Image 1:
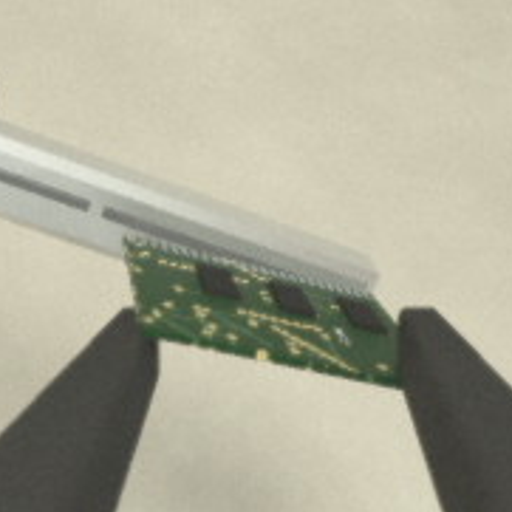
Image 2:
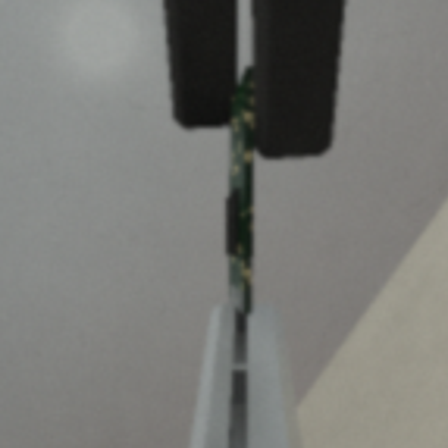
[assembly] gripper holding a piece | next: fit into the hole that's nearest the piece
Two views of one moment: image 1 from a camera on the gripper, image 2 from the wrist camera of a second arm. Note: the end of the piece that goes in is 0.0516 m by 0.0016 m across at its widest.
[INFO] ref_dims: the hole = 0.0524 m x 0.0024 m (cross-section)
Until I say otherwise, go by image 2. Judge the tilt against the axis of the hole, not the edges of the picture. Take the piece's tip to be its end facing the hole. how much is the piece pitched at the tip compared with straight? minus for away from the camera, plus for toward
+9°
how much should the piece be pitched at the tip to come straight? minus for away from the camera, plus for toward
-9°
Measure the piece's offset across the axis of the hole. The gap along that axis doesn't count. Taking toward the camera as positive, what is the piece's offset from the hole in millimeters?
-4.3 mm
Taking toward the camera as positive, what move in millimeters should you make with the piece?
4.3 mm
